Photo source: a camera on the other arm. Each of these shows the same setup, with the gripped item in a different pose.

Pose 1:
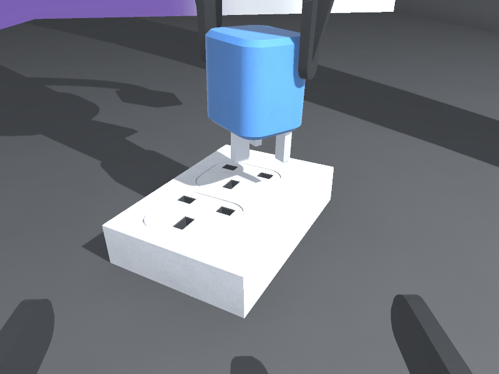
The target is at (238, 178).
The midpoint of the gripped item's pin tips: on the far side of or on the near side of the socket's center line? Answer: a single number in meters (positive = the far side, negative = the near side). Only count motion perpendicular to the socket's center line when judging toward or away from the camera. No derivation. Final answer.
-0.010
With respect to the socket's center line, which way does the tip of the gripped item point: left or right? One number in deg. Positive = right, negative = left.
-2
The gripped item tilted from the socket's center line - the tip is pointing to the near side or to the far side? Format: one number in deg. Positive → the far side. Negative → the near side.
1
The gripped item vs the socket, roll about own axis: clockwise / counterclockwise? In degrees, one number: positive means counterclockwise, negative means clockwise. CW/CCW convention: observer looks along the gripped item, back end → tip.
-25
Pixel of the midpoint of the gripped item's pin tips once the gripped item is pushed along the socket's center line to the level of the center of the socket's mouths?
(252, 187)

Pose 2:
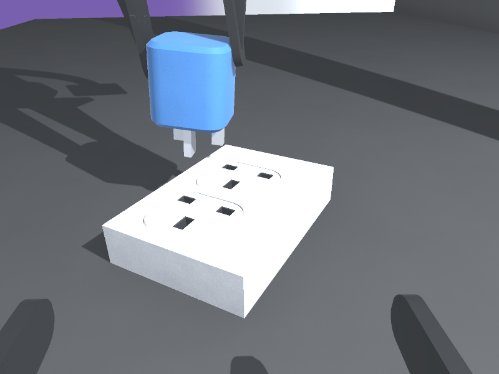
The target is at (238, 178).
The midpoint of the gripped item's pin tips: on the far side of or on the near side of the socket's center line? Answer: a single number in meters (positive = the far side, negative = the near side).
0.016
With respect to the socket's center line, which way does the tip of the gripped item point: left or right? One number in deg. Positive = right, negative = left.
-4
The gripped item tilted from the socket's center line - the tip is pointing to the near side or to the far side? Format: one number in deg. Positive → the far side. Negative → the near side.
2
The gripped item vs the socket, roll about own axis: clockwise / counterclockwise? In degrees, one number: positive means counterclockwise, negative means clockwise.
19
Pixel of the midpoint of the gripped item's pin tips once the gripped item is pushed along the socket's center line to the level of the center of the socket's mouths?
(195, 167)

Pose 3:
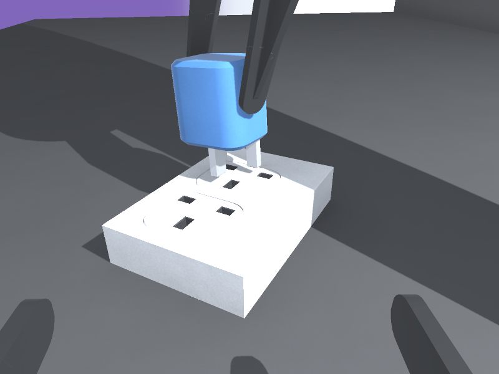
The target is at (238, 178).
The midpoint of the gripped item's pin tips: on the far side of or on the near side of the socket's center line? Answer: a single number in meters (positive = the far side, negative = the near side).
0.003
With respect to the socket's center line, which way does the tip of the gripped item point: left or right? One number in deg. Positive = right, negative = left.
3
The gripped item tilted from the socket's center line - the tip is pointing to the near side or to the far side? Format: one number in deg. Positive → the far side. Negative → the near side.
-4
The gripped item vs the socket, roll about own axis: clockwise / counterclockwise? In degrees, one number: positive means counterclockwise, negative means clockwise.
-3
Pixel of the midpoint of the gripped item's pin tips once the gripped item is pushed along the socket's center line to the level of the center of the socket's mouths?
(227, 176)

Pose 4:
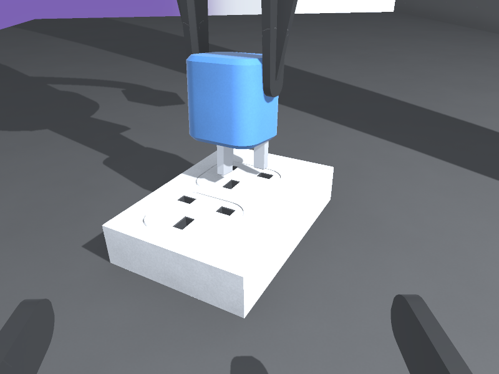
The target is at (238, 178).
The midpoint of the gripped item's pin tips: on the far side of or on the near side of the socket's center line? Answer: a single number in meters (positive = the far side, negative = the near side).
0.002
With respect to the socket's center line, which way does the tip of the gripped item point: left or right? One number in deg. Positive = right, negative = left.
-2
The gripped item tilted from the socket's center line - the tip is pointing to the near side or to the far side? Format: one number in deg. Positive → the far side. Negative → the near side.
-5
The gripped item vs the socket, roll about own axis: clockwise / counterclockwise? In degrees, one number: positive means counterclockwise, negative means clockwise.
-4
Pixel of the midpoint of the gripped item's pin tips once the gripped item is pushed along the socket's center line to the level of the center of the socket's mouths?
(233, 177)

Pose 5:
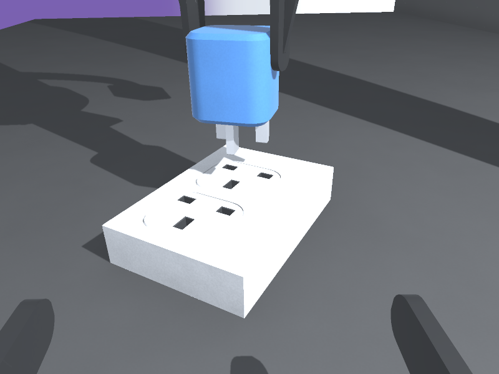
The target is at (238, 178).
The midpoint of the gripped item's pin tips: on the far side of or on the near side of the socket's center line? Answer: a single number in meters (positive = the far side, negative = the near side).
0.005
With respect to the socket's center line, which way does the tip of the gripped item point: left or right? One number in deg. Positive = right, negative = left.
0
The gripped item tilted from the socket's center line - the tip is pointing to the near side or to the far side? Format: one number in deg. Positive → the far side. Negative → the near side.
0
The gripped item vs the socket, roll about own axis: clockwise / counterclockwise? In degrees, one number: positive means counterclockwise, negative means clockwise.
13
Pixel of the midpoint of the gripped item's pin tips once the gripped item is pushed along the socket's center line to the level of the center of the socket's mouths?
(238, 174)

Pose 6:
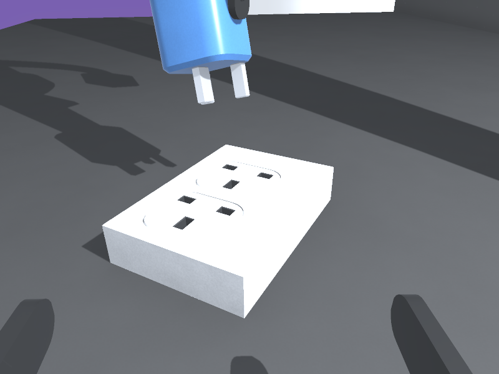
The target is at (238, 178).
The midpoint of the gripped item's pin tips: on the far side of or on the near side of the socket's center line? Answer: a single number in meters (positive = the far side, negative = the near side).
0.010
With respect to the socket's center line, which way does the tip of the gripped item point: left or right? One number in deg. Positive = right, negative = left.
8
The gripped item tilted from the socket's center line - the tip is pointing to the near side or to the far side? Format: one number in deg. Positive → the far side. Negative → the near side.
-18
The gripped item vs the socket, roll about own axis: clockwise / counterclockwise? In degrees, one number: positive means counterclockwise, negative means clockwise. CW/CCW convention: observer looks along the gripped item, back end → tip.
1
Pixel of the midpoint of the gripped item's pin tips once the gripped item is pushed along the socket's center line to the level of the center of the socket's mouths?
(218, 170)

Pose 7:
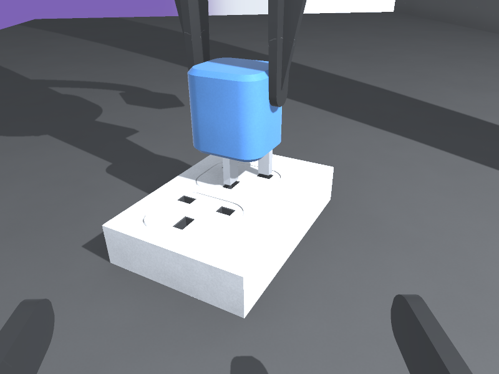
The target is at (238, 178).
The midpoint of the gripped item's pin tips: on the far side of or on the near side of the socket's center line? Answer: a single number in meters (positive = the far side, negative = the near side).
0.000
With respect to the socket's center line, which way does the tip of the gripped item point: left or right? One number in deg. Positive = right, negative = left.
0
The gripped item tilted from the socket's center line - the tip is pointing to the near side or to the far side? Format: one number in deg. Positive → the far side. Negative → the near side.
0
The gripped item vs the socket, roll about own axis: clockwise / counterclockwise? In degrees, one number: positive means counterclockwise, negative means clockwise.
0
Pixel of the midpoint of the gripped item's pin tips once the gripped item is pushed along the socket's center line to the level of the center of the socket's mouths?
(238, 178)

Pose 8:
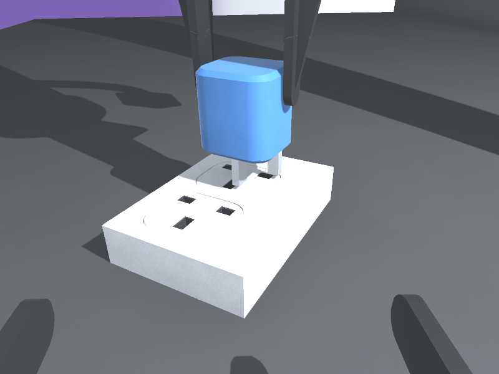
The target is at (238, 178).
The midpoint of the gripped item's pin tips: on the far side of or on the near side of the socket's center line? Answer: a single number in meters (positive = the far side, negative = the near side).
-0.003
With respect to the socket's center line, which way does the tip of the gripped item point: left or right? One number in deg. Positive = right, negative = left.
1
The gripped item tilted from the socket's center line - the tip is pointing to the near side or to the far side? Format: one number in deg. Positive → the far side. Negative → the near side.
1
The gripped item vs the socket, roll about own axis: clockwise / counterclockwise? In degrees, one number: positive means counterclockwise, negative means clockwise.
-1
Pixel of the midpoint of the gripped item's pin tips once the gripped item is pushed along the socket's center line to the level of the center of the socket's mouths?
(247, 180)
